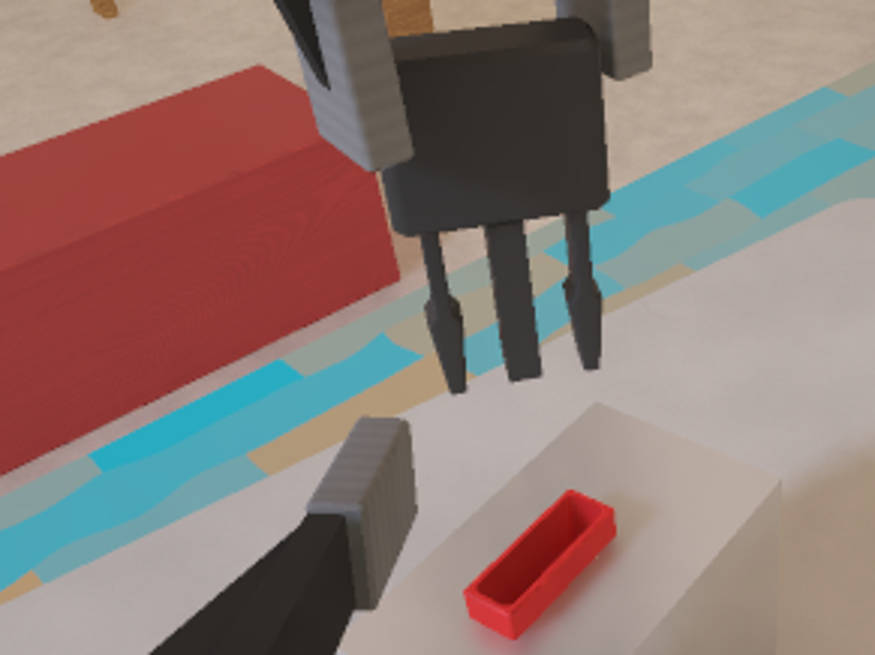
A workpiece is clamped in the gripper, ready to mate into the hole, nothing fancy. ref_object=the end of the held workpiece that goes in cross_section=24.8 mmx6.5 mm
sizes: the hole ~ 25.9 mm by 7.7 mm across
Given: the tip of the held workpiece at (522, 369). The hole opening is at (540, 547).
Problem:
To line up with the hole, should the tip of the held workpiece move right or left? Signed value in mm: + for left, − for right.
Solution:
1.8
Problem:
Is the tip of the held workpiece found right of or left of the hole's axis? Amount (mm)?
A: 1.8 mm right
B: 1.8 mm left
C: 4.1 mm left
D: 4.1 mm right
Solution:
A
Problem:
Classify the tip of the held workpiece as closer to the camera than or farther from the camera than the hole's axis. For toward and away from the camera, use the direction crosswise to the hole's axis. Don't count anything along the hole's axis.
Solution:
Farther
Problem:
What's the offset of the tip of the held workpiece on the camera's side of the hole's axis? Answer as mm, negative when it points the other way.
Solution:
-5.1
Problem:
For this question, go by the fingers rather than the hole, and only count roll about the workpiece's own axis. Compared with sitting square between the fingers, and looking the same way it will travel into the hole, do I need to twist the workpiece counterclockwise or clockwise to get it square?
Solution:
counterclockwise
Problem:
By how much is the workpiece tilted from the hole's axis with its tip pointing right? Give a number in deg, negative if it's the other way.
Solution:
-1
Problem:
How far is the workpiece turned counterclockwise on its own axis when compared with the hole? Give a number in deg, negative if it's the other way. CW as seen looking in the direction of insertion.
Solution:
-41
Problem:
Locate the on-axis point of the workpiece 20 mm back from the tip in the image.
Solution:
(506, 252)
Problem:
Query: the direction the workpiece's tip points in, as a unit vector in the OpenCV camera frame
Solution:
[0.01, 0.74, 0.68]
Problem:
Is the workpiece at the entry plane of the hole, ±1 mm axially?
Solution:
No
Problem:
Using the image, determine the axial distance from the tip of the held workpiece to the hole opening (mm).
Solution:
33.1
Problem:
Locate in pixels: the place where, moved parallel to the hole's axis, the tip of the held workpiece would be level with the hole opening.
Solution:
(548, 524)
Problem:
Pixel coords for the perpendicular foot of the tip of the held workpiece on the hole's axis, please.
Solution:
(514, 392)
